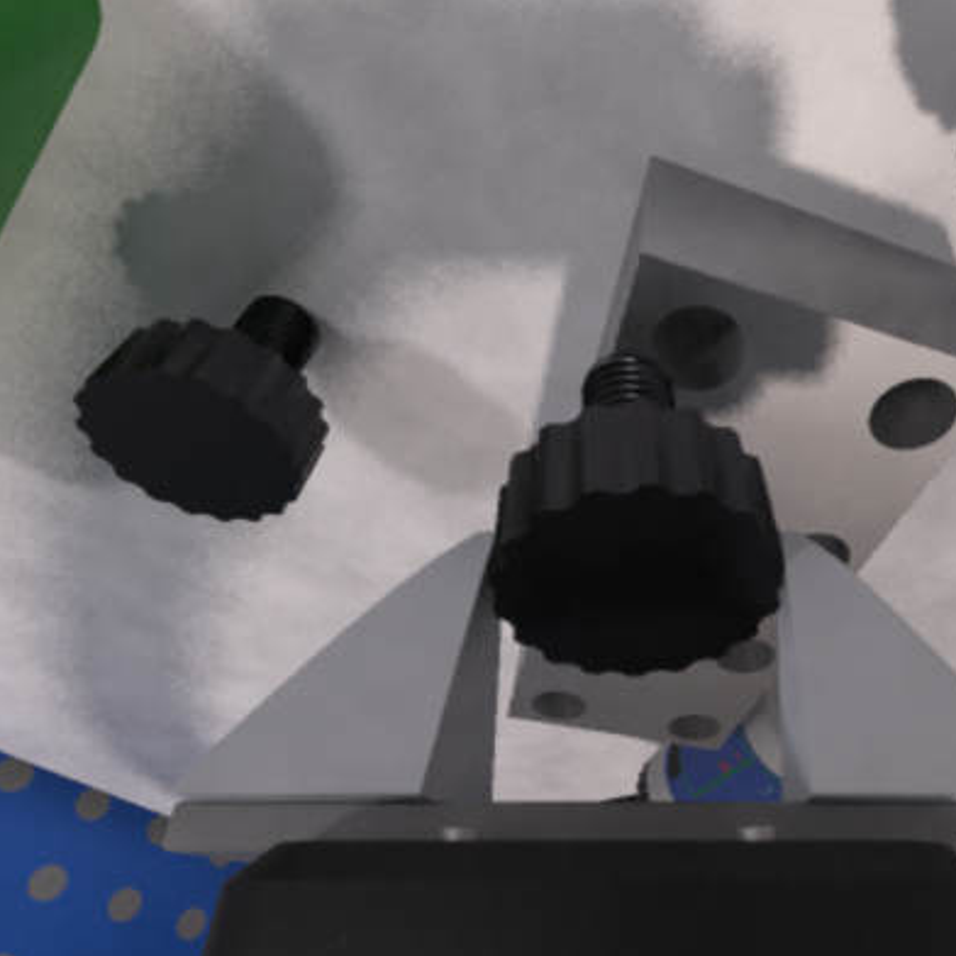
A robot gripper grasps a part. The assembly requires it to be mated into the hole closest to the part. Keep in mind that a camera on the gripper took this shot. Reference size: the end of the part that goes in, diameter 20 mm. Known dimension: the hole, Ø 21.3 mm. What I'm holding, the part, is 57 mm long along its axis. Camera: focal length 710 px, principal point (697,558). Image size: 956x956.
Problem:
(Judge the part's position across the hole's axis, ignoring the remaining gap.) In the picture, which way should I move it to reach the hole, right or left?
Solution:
right

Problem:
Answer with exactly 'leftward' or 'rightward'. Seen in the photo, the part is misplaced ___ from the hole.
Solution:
leftward

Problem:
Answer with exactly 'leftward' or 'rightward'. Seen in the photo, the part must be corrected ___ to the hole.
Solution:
rightward

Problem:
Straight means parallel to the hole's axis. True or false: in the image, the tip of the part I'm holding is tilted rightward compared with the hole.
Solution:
False

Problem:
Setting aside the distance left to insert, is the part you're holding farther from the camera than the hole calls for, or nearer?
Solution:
Farther

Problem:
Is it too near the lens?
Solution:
No
